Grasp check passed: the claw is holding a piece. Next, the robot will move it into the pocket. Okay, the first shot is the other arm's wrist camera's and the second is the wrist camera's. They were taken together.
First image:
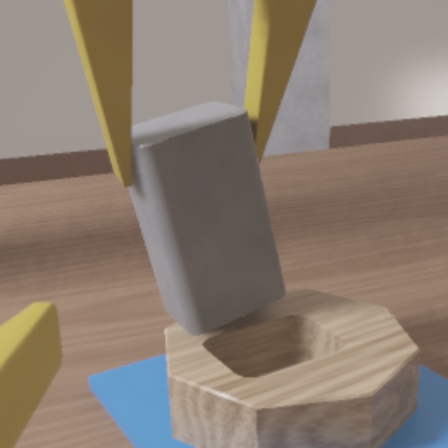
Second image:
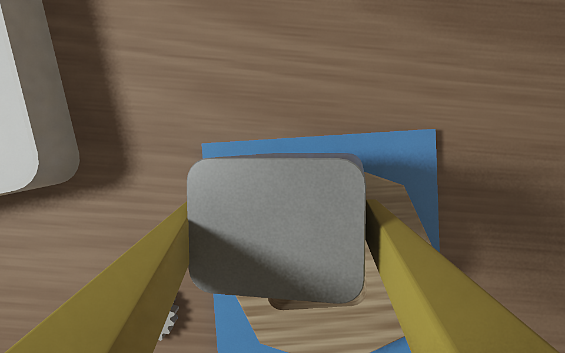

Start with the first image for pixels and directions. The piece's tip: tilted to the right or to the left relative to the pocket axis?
right

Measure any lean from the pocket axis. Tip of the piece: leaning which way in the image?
Right

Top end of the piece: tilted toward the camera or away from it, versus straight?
Toward

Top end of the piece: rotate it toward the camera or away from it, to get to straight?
Away

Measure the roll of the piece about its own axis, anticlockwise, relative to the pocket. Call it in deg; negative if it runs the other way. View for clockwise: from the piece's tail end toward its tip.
-4

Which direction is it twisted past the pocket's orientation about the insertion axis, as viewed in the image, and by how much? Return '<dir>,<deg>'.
clockwise,4

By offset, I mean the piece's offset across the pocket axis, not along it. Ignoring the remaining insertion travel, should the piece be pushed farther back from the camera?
No.

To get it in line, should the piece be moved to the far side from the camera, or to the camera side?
To the camera side, 33.1 mm.

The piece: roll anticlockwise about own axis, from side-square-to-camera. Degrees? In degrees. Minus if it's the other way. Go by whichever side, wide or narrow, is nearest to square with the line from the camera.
19
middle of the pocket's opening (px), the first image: (273, 343)
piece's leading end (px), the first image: (225, 300)
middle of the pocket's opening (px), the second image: (315, 269)
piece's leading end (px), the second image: (310, 192)
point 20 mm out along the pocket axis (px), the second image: (319, 284)
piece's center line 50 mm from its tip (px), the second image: (292, 210)
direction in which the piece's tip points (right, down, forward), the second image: [0.20, -0.08, 0.98]
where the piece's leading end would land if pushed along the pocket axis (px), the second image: (310, 191)
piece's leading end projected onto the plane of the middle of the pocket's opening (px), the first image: (225, 311)

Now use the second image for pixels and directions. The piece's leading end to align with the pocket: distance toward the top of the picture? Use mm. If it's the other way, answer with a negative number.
-38.2

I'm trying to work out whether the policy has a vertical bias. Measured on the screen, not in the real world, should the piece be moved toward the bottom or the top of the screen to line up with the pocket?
Bottom
